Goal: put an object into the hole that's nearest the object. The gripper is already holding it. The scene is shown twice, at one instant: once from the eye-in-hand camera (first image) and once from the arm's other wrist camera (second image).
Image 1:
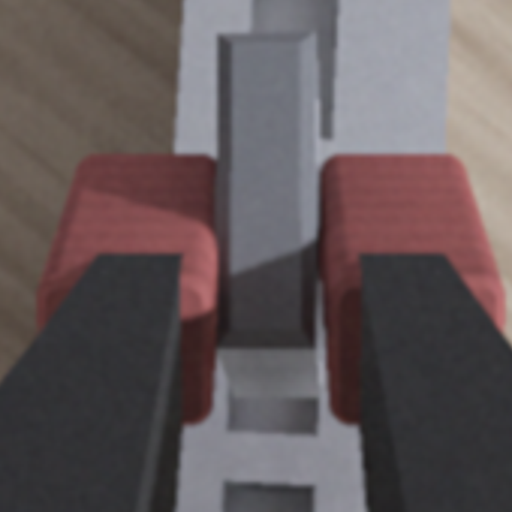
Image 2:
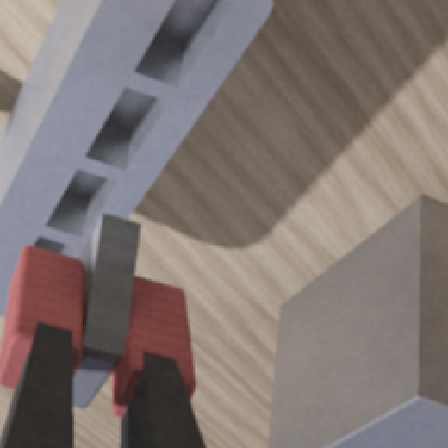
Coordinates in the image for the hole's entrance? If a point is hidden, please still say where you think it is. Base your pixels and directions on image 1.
(278, 307)

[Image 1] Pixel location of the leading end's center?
(278, 263)

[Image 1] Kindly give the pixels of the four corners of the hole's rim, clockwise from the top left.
(239, 181), (329, 186), (317, 436), (225, 431)

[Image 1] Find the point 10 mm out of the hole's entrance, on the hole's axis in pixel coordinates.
(278, 282)

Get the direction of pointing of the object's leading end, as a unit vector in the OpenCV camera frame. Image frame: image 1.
[0.03, 0.21, 0.98]

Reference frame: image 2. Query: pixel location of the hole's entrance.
(125, 130)

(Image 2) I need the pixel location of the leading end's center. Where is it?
(105, 245)

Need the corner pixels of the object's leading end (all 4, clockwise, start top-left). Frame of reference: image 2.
(107, 213), (134, 220), (102, 274), (78, 268)

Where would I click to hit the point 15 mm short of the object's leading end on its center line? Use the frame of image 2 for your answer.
(91, 337)

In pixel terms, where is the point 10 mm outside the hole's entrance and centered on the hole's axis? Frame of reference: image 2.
(115, 182)

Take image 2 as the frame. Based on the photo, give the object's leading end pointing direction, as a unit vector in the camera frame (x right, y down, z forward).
[0.11, -0.85, 0.52]

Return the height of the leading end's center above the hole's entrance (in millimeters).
21.7

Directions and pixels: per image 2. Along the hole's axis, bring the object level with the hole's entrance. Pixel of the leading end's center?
(127, 127)

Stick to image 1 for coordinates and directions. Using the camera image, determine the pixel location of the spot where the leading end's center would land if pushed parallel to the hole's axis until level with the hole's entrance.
(277, 318)

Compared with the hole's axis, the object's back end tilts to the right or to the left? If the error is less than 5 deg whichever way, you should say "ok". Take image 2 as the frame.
ok

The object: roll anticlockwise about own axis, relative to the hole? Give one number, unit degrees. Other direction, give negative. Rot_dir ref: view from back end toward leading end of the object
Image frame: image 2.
3

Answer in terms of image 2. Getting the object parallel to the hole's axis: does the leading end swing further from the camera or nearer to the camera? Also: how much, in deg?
0 deg

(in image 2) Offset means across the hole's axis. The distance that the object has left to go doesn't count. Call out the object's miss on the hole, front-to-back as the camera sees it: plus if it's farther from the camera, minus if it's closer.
-0.8 mm

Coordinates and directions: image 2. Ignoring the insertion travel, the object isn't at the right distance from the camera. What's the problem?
It's too close to the camera.

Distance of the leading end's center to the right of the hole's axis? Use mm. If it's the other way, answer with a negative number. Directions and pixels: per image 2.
0.2
